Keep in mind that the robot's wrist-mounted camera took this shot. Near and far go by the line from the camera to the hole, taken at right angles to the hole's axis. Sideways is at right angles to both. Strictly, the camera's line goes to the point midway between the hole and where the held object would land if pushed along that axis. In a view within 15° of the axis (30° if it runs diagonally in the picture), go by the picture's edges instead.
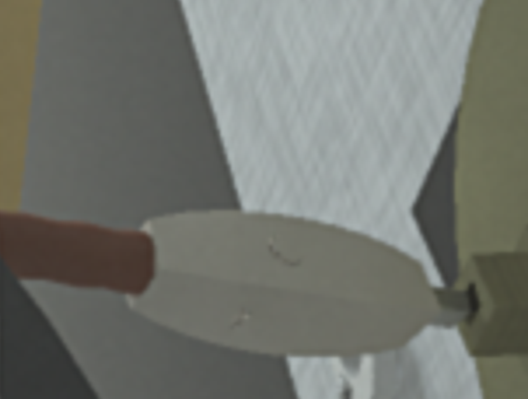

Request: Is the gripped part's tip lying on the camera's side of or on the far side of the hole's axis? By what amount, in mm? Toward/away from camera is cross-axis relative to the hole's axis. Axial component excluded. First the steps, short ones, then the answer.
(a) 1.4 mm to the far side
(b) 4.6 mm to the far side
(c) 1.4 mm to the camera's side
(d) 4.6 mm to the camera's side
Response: Leading end at [457, 311], hole at [469, 305]
Gap along the axis ≈ 0.8 mm
Pushed straight in, it lands at [464, 311]
Its miss has a component of 6.2 px away from the camera
Scale that way ≈ 4.54 px/mm
Offset = 6.2 / 4.54 = 1.4 mm
Answer: a
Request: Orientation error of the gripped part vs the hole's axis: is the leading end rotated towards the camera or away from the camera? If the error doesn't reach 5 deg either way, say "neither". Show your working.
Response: If it were straight, the gripped part would be seen about 64° from end-on
It's seen about 52° from end-on
Its rear end leans 64 - 52 = 12° towards the camera, so its leading end points away from the camera
Answer: Away
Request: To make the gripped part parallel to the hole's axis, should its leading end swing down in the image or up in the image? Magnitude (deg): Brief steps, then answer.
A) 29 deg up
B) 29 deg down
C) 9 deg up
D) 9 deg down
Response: Leading end at [457, 311]
30 mm back along its center line: [201, 272]
If it were straight, that would be at [175, 322]
The difference has a component of 47.6 px up in the image
At about 10.65 px/mm, that's 47.6 / 10.65 = 4.5 mm
Its rear end leans asin(4.5 / 30) = 9° that way, so its leading end points down in the image
Answer: C
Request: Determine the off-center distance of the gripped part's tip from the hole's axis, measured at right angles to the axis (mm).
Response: 1.5
